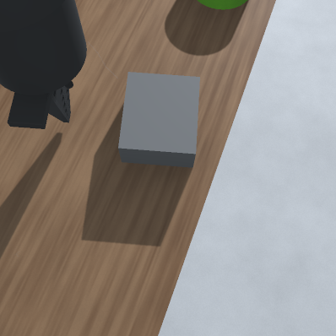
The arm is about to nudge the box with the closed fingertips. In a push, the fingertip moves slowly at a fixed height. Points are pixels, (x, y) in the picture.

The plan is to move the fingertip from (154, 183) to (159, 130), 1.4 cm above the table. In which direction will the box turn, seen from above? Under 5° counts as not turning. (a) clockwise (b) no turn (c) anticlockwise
b
